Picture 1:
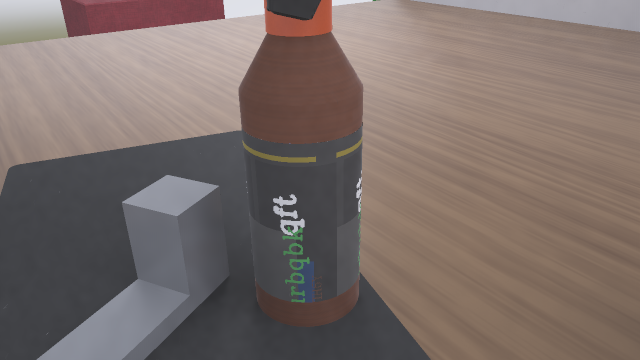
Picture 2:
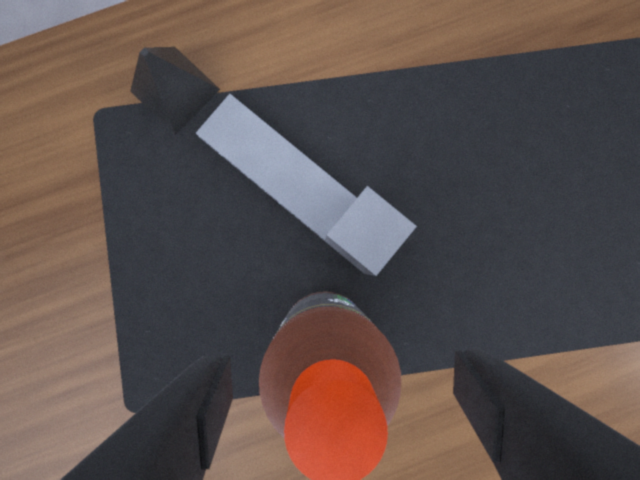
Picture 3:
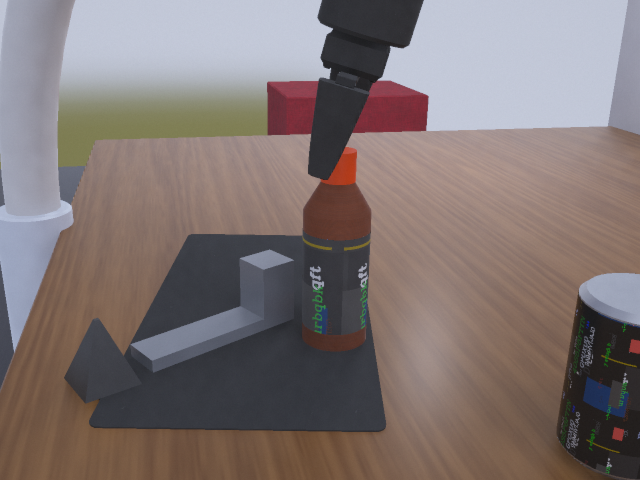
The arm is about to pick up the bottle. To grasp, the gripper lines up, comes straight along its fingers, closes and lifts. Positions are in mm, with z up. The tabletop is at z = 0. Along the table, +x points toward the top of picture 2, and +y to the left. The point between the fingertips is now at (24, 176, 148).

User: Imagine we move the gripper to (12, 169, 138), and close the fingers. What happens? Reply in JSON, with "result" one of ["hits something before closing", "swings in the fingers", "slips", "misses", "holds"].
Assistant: {"result": "holds"}

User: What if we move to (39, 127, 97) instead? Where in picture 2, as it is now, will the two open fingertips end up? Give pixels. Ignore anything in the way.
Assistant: (372, 308) and (528, 305)

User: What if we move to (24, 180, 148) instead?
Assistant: (217, 377) and (438, 371)
